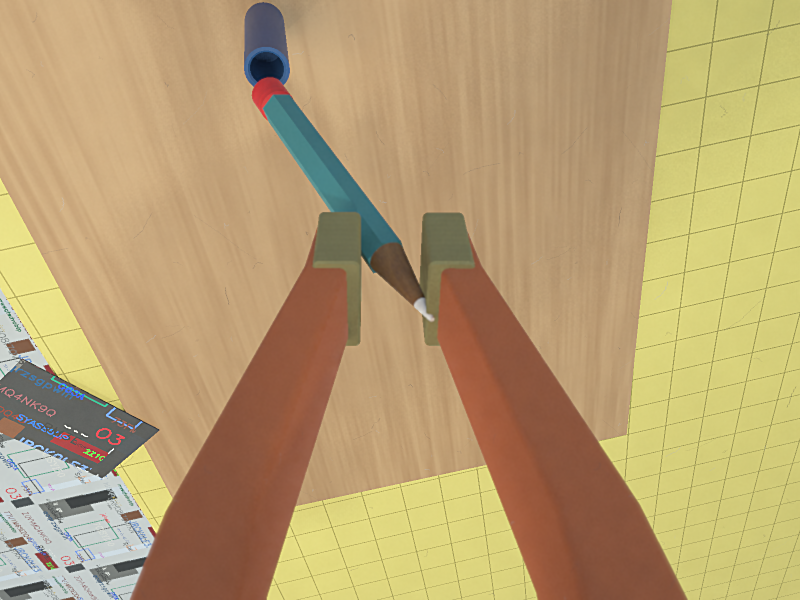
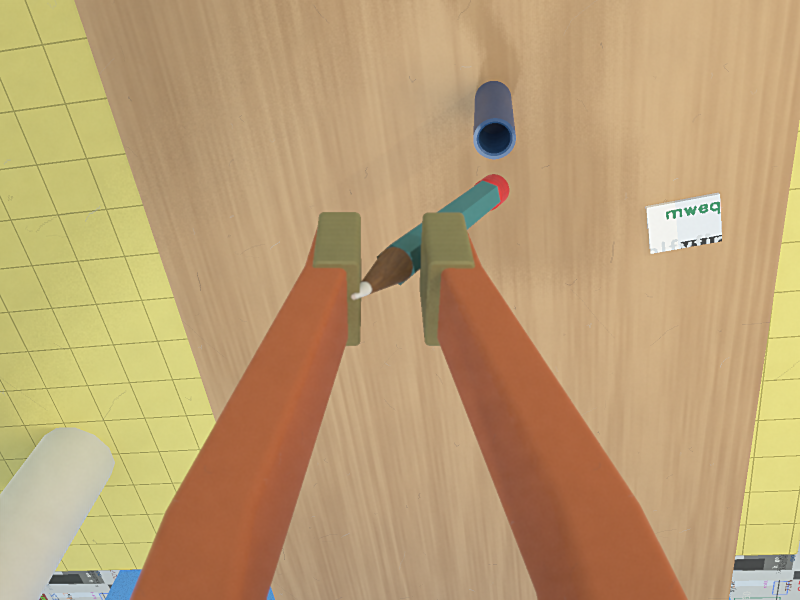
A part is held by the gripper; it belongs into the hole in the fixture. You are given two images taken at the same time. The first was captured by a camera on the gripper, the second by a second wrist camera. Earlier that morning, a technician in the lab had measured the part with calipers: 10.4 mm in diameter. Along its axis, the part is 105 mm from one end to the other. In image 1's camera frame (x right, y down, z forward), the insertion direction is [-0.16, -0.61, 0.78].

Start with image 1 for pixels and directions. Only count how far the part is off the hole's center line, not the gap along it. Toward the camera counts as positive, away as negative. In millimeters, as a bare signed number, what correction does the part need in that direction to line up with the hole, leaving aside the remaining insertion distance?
-5.7

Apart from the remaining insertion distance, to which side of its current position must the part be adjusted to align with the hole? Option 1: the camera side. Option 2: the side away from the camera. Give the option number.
2

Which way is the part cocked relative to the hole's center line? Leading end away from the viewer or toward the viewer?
Toward

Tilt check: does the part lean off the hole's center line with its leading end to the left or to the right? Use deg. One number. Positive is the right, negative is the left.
-18.4

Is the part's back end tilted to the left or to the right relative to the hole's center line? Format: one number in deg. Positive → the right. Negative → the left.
18.4

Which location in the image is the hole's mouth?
(267, 69)

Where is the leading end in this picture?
(266, 91)

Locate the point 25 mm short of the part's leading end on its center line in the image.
(297, 133)

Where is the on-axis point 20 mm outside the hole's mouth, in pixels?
(268, 91)

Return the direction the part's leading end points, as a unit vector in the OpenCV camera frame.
[-0.45, -0.65, 0.61]

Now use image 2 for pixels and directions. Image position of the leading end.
(495, 188)

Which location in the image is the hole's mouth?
(494, 139)

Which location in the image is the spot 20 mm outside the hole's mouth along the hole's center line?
(495, 157)

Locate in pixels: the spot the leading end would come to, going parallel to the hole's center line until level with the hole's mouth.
(493, 153)

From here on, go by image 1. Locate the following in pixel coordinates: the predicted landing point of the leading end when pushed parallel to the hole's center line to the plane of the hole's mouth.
(264, 53)

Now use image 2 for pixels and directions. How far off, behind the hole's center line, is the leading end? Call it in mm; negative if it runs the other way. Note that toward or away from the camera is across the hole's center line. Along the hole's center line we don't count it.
5.7

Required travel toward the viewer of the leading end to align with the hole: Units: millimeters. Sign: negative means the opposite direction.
5.7

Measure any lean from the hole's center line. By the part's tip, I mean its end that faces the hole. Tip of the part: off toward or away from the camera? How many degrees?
Away, 10.2°
